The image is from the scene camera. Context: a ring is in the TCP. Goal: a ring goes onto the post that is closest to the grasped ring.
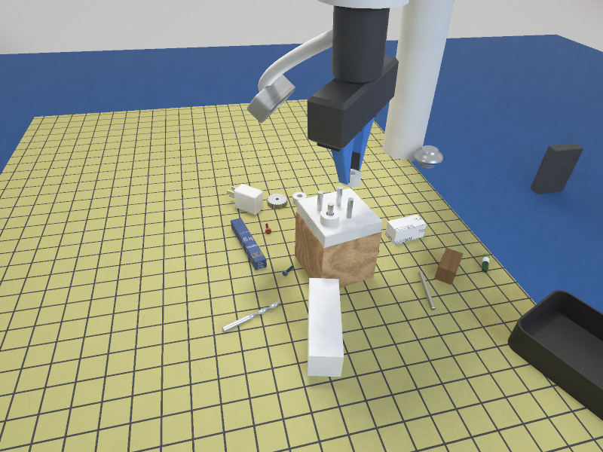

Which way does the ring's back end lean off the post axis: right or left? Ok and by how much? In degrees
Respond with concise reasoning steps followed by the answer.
Bottom at (349,182)
10 mm back along its center line: (351,174)
If it were straight, that would be at (350,175)
The difference has a component of 0.6 px right
At about 0.88 px/mm, that's 0.6 / 0.88 = 0.7 mm
Its back end leans asin(0.7 / 10) = 4° that way, so its bottom points left
So: 4 deg right

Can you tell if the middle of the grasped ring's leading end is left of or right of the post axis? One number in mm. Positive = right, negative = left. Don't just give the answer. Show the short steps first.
Bottom at (349,182), post at (350,199)
Gap along the axis ≈ 21.5 mm
Pushed straight on, it lands at (347,197)
Its miss has a component of 3.0 px left
Scale that way ≈ 0.85 px/mm
Offset = 3.0 / 0.85 = 3.5 mm
So: -3.5
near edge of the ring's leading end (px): (349,187)
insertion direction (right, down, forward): [-0.03, 0.78, 0.62]
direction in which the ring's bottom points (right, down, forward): [-0.11, 0.83, 0.54]
